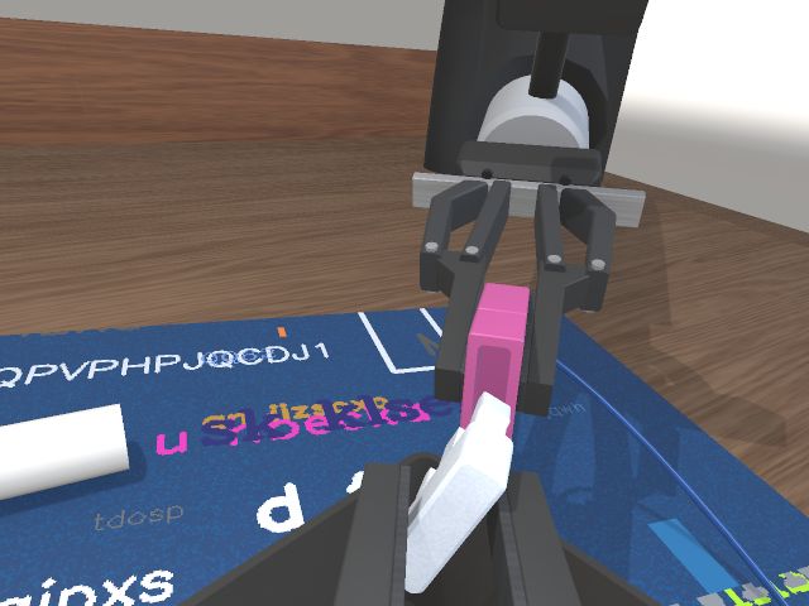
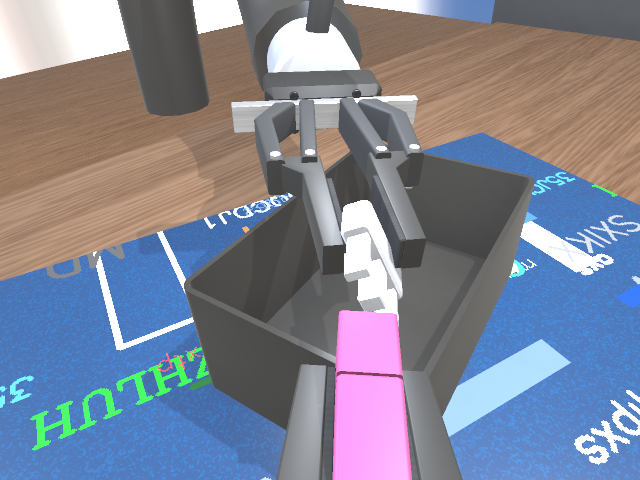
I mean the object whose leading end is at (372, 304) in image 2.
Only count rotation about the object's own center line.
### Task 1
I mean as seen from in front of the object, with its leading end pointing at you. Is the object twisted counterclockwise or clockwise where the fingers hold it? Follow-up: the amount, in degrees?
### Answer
counterclockwise, 25°
